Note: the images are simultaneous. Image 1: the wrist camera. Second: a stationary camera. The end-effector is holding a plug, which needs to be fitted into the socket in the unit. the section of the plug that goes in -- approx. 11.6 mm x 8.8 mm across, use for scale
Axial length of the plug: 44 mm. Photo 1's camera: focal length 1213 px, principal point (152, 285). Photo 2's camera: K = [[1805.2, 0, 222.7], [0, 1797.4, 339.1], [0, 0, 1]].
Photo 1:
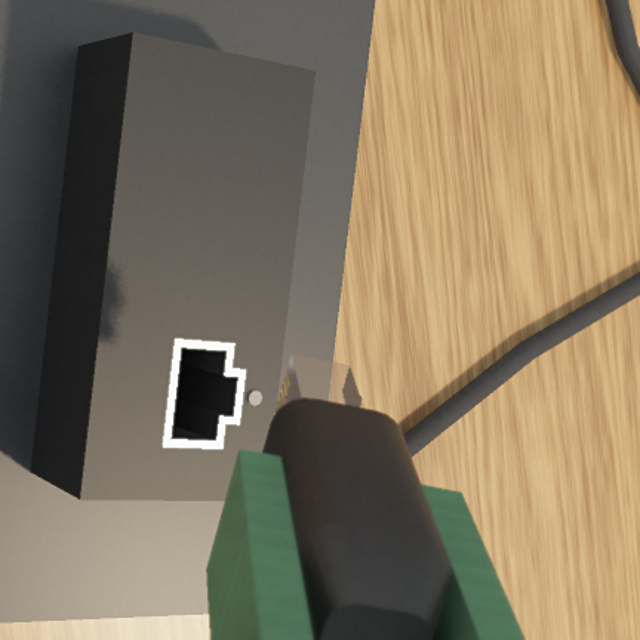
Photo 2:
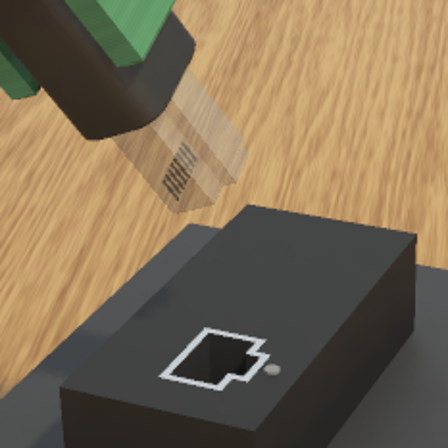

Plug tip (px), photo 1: (306, 404)
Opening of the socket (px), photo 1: (199, 394)
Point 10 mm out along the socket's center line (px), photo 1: (239, 406)
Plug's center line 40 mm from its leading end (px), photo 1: (360, 630)
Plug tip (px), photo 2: (210, 178)
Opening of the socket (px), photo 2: (213, 358)
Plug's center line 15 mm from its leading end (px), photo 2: (142, 92)
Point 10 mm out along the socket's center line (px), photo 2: (210, 291)
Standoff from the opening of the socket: 24.9 mm
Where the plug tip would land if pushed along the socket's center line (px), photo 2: (216, 348)
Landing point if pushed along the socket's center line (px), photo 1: (196, 374)

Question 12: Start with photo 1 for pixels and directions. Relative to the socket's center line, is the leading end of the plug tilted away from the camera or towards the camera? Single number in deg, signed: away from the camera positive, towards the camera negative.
22

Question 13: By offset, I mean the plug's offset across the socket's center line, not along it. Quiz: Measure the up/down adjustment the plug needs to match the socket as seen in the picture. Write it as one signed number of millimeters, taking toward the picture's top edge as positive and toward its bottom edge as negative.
-2.4 mm

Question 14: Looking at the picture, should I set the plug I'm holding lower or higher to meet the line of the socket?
lower

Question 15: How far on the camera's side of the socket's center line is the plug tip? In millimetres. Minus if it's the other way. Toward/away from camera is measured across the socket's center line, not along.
1.3
